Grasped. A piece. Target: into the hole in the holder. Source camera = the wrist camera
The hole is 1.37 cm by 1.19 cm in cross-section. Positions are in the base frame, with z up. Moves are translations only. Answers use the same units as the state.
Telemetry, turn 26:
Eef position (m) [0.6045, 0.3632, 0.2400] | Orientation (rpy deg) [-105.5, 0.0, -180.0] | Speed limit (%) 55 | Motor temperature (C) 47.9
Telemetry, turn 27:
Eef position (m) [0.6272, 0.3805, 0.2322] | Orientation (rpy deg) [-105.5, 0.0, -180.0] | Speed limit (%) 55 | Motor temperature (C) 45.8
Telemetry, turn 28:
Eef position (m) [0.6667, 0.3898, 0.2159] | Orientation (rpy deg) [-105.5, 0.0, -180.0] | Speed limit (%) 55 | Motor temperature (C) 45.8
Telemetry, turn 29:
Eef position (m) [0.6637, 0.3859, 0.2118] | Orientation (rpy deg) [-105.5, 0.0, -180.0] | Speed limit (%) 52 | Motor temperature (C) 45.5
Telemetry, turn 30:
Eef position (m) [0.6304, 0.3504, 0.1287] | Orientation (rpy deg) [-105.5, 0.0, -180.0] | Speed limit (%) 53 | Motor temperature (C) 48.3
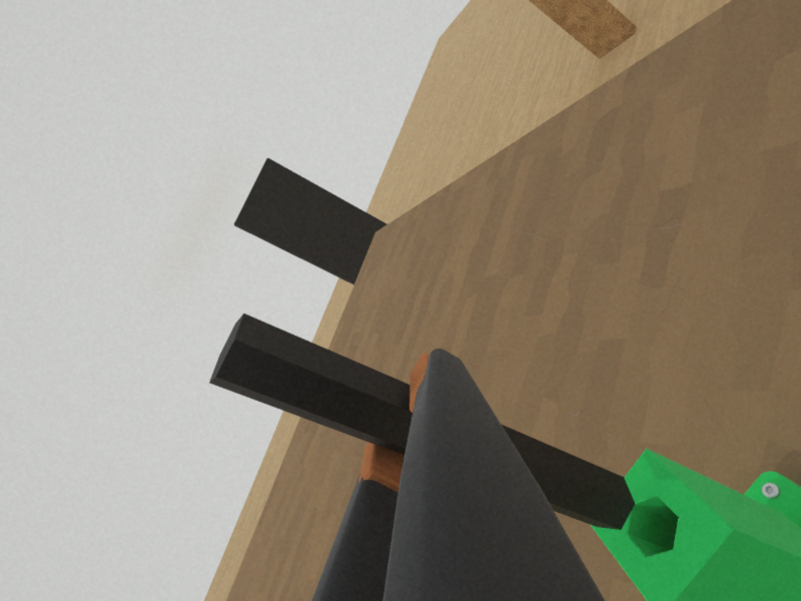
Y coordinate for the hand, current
0.3504 m
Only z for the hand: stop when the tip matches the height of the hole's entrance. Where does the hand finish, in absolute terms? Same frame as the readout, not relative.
[0.6304, 0.3504, 0.1194]
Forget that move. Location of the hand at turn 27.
[0.6272, 0.3805, 0.2322]
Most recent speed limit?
53%
